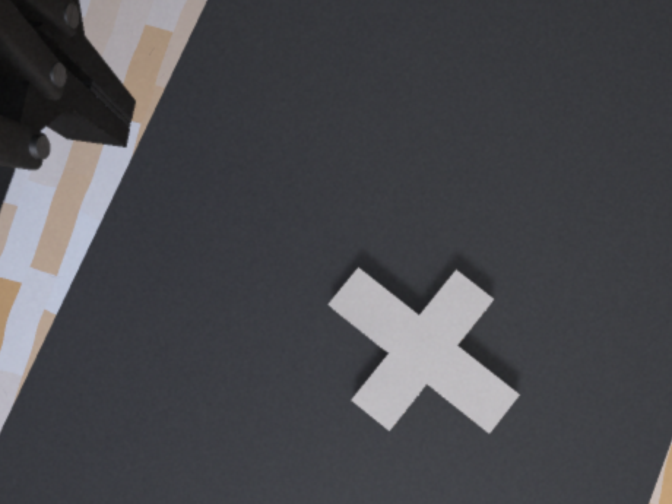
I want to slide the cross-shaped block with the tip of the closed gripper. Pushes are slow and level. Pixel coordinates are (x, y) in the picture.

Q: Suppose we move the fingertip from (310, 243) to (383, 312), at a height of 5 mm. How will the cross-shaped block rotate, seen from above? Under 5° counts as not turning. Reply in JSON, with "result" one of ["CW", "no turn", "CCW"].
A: {"result": "no turn"}
